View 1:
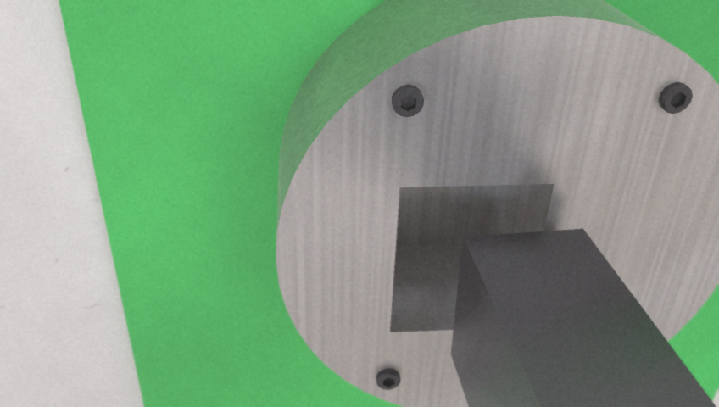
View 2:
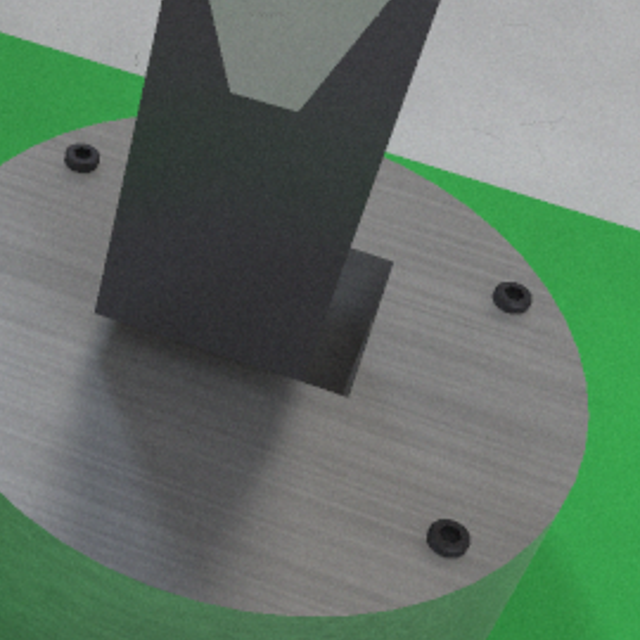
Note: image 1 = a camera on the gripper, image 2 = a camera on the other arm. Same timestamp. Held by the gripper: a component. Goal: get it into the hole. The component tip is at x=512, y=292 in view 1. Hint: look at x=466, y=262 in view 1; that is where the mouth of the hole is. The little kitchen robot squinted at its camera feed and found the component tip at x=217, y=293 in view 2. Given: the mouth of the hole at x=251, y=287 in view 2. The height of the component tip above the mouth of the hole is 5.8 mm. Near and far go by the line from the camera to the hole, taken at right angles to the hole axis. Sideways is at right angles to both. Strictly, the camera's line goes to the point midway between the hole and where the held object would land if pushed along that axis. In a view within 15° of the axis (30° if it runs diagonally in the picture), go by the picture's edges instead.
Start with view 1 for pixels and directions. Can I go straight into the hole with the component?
Not yet. Shift the component 7 mm to the left and 8 mm toward the viewer. Then push it straight in.
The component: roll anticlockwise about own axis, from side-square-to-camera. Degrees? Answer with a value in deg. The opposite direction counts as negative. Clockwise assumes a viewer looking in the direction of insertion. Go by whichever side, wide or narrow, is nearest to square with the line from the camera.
-27
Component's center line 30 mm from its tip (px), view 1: x=562, y=390
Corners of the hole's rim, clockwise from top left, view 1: x=399, y=187, x=554, y=183, x=524, y=327, x=389, y=332
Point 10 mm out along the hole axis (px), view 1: x=477, y=289
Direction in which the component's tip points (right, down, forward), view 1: [-0.12, -0.52, 0.84]
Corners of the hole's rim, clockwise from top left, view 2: x=163, y=186, x=394, y=261, x=348, y=398, x=103, y=313
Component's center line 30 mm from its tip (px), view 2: x=254, y=163
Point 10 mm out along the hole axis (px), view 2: x=264, y=245
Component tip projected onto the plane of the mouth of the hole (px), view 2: x=210, y=316
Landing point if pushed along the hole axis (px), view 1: x=505, y=276
